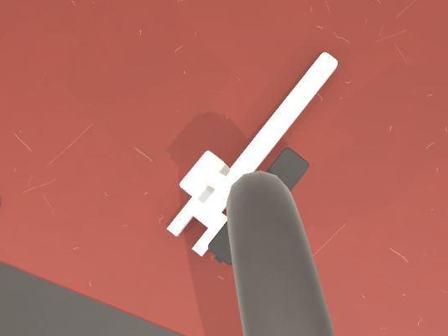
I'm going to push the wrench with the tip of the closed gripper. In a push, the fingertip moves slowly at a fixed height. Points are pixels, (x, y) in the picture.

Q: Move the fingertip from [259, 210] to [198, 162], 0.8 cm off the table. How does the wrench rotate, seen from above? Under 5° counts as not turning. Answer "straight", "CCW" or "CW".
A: CW
